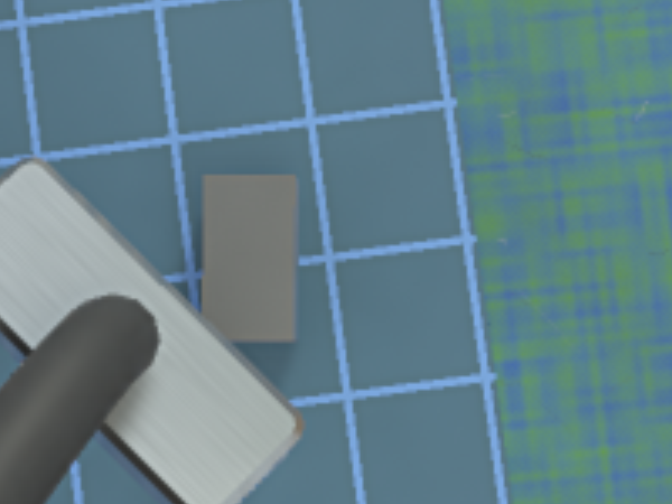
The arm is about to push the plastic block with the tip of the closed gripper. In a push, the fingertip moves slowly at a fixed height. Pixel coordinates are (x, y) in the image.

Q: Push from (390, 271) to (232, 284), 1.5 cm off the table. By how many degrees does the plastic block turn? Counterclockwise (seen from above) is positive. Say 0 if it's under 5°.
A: -43
